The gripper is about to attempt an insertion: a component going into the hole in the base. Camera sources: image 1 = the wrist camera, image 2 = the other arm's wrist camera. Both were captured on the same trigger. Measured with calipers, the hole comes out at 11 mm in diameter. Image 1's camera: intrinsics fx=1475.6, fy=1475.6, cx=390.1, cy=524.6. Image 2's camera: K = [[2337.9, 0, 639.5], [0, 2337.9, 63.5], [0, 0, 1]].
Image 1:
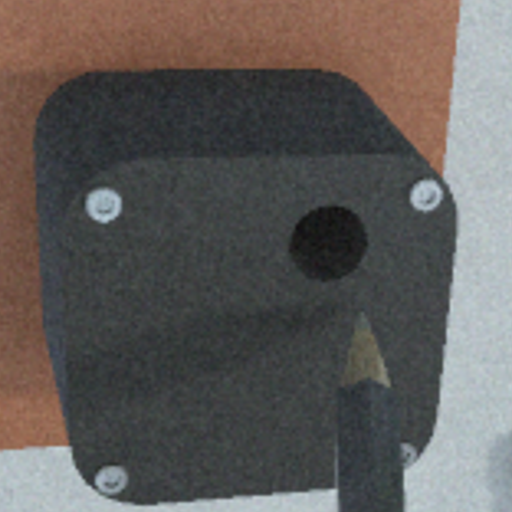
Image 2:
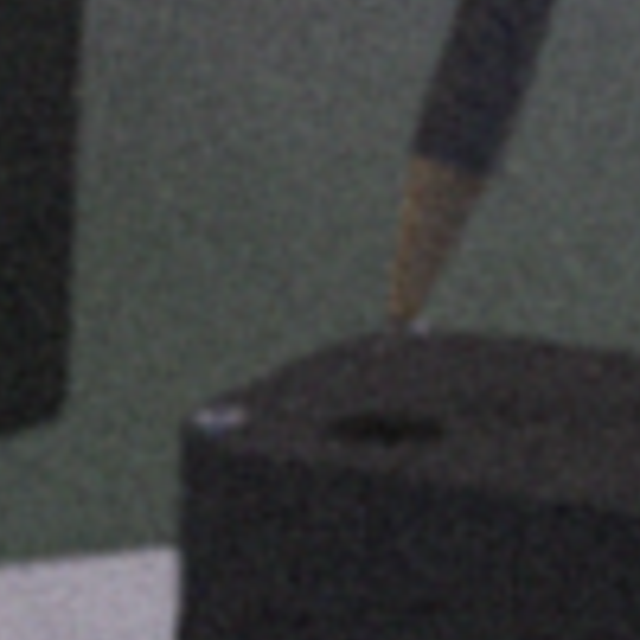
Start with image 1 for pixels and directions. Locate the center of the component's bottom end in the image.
(362, 314)

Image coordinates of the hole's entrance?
(328, 244)

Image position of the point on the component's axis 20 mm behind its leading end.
(366, 406)

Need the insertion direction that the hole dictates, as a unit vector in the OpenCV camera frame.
[-0.28, -0.53, 0.80]

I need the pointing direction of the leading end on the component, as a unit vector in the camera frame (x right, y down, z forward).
[-0.04, -0.69, 0.72]

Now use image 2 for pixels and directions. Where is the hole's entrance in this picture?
(386, 429)

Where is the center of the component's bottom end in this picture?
(384, 365)

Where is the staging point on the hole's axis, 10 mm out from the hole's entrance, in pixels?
(390, 319)

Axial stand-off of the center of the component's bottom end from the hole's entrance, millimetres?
3.3 mm

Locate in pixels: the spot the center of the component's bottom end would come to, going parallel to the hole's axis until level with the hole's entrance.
(383, 399)

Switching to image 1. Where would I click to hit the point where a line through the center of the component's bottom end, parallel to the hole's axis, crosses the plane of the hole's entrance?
(356, 305)

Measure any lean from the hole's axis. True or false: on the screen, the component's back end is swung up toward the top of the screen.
False

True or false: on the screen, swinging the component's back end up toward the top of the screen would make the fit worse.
False

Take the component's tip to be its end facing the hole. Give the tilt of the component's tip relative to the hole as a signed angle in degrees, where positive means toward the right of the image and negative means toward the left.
+14°

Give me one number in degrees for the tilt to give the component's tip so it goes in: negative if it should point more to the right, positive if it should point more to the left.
+14°

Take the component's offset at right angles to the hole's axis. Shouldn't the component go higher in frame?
Yes
